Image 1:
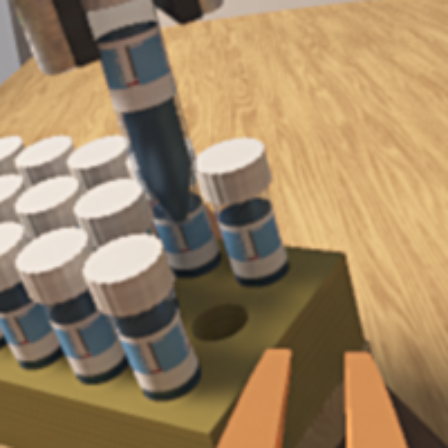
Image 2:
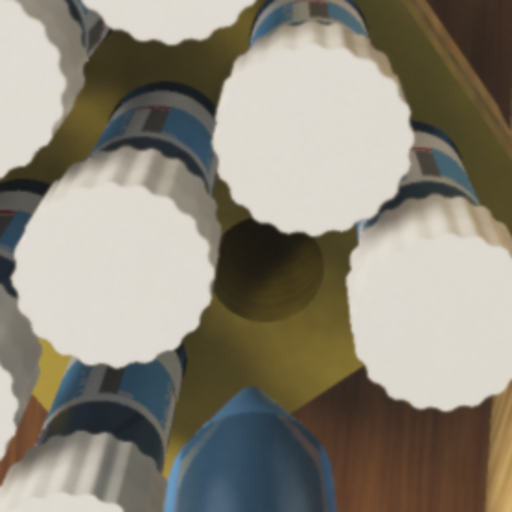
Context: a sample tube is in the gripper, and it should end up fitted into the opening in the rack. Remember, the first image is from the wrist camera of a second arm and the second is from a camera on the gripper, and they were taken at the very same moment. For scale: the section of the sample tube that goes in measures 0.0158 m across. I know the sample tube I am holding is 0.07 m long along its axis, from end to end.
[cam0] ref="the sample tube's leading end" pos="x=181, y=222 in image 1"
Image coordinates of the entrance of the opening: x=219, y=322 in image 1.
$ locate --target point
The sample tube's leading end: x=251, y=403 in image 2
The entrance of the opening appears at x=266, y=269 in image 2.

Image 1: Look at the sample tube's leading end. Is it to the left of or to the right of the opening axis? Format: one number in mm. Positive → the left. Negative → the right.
1
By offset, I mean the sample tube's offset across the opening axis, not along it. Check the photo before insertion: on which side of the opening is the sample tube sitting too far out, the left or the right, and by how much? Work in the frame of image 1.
The left, 1 mm
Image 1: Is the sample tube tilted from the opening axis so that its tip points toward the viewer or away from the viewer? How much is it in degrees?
3° toward
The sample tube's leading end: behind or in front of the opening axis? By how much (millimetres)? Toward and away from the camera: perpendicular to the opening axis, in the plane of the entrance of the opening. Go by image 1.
1 mm behind
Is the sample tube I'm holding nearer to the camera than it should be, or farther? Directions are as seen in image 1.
It's farther than it should be.
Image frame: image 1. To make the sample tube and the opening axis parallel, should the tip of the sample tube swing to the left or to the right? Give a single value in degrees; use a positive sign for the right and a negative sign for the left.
2
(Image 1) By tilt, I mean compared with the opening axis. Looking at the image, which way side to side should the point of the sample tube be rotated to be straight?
Right
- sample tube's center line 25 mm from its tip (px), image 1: x=155, y=133
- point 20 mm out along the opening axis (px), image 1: x=199, y=263
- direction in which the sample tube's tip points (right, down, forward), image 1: [0.19, 0.80, 0.58]
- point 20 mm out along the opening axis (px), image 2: x=261, y=348
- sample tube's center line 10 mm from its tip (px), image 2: x=251, y=461
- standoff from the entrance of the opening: 33 mm
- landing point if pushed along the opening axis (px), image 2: x=262, y=261
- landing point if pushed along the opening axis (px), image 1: x=215, y=321
